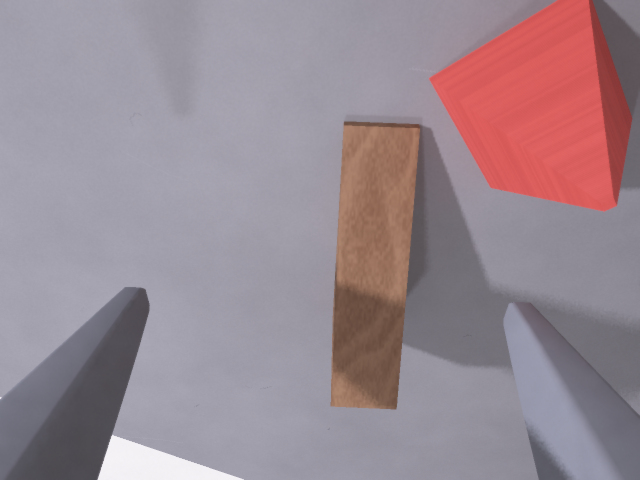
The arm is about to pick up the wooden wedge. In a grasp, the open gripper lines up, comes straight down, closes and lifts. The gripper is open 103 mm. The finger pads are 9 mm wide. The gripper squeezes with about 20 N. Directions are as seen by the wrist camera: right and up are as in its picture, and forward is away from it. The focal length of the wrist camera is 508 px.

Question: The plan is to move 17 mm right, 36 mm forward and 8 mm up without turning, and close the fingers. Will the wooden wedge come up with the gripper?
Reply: Yes.

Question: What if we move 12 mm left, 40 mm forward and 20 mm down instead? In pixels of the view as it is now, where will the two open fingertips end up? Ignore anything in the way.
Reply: [151, 339] and [432, 351]

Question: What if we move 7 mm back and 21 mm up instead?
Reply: [138, 225] and [516, 239]

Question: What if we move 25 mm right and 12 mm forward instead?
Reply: [240, 293] and [572, 305]
